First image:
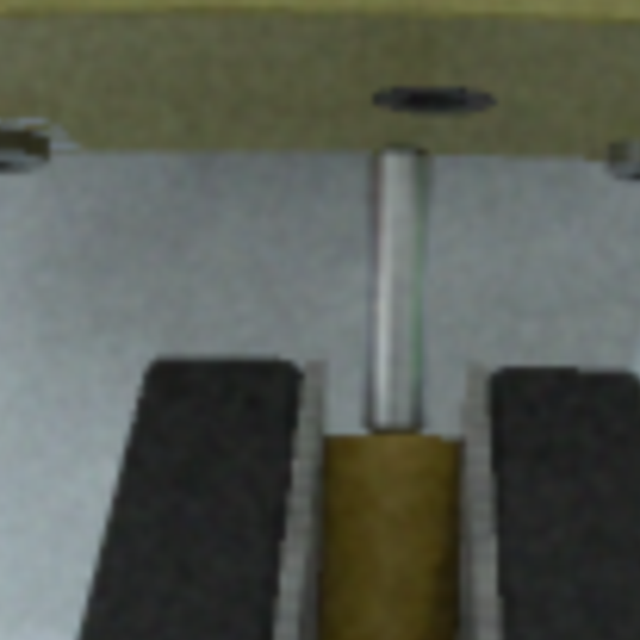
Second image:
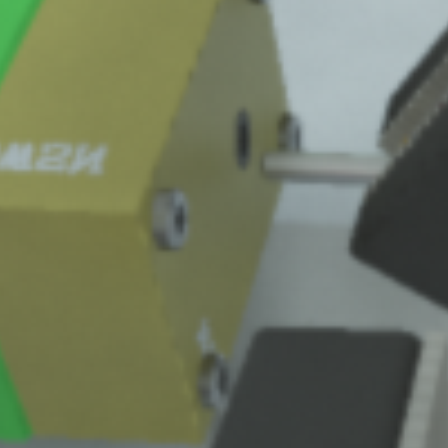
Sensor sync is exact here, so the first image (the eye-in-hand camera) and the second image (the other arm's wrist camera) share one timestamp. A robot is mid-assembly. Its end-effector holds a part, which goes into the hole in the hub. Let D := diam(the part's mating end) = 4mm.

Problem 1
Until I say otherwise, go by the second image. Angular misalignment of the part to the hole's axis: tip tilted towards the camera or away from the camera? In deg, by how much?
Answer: 0°
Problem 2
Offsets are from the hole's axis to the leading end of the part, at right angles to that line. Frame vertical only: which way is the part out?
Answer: Toward the bottom
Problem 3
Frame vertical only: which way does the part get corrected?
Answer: Toward the top
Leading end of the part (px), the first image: (401, 149)
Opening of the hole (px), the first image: (433, 100)
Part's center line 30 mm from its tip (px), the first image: (387, 629)
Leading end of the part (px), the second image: (263, 165)
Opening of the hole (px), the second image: (242, 139)
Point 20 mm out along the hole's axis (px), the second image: (400, 147)
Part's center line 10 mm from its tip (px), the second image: (342, 169)
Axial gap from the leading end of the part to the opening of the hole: 3 mm
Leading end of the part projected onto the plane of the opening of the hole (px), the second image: (242, 164)
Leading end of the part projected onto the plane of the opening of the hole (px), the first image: (402, 108)
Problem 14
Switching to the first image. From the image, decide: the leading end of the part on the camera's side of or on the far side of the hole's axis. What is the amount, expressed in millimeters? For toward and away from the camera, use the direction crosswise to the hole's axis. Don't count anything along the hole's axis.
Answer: Far side, 2 mm
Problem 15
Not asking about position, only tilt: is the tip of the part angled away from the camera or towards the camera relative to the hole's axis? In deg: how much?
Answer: 0°
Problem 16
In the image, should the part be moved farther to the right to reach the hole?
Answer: Yes
